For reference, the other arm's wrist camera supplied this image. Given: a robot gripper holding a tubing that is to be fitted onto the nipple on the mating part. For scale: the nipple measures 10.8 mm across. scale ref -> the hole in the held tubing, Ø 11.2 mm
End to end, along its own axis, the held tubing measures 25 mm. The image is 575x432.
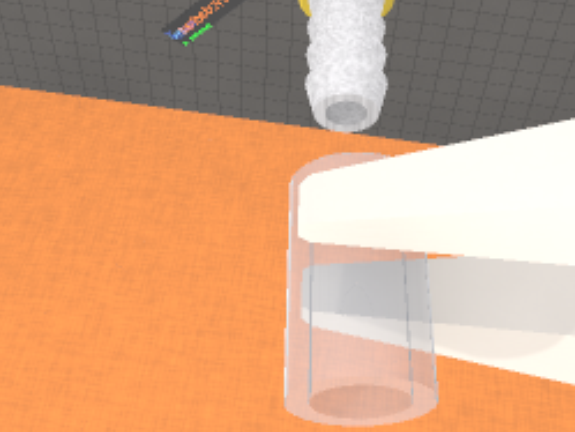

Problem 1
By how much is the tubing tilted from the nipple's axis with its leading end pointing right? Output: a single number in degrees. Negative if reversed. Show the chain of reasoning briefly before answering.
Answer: Leading end at (355, 185)
20 mm back along its center line: (359, 349)
If it were straight, that would be at (357, 346)
The difference has a component of 2.7 px right
At about 9.11 px/mm, that's 2.7 / 9.11 = 0.3 mm
Its back end leans asin(0.3 / 20) = 1° that way, so its leading end points left
Final answer: -1
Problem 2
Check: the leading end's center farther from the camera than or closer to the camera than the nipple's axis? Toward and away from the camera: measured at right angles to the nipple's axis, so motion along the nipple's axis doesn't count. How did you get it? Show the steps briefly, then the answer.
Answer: Leading end at (355, 185), nipple at (346, 113)
Gap along the axis ≈ 7.4 mm
Pushed straight on, it lands at (355, 134)
Its miss has a component of 21.2 px farther from the camera
Scale that way ≈ 4.49 px/mm
Offset = 21.2 / 4.49 = 4.7 mm
Final answer: Farther
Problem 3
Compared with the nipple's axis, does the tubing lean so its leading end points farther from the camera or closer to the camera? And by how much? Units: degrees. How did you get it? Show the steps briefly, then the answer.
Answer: Leading end at (355, 185)
20 mm back along its center line: (359, 349)
If it were straight, that would be at (357, 346)
The difference has a component of 3.1 px farther from the camera
At about 3.72 px/mm, that's 3.1 / 3.72 = 0.8 mm
Its back end leans asin(0.8 / 20) = 2° that way, so its leading end points closer to the camera
Final answer: Closer, 2 degrees
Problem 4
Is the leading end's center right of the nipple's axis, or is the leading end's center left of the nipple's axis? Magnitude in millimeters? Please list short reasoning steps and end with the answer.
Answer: Leading end at (355, 185), nipple at (346, 113)
Gap along the axis ≈ 7.4 mm
Pushed straight on, it lands at (355, 134)
Its miss has a component of 8.9 px right
Scale that way ≈ 7.75 px/mm
Offset = 8.9 / 7.75 = 1.1 mm
Final answer: Right, 1.1 mm
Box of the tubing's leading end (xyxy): [290, 150, 421, 215]
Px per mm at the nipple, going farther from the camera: 4.6
